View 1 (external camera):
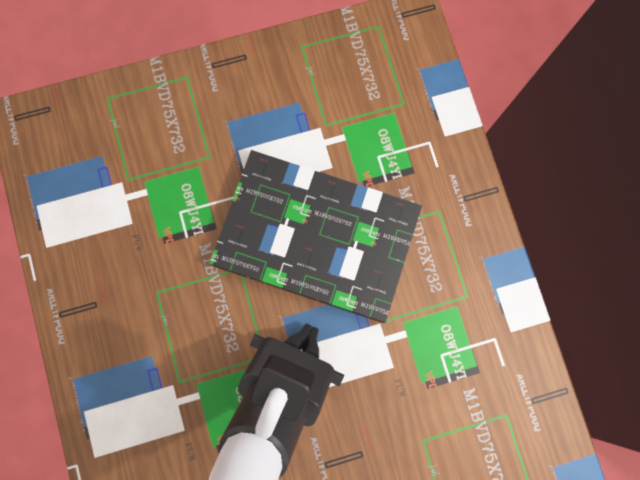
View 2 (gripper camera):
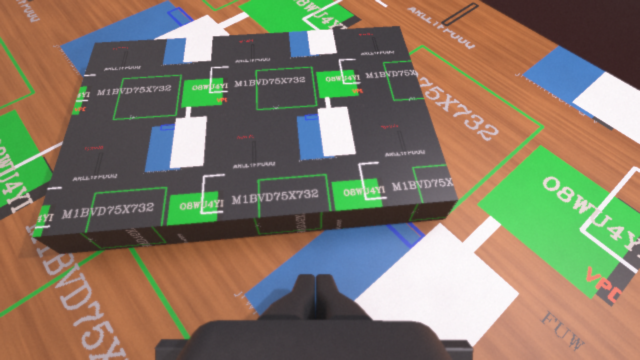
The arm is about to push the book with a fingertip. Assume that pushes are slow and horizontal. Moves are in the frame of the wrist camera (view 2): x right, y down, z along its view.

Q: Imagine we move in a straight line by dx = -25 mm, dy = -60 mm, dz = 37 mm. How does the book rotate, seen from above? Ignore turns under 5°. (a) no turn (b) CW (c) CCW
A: a
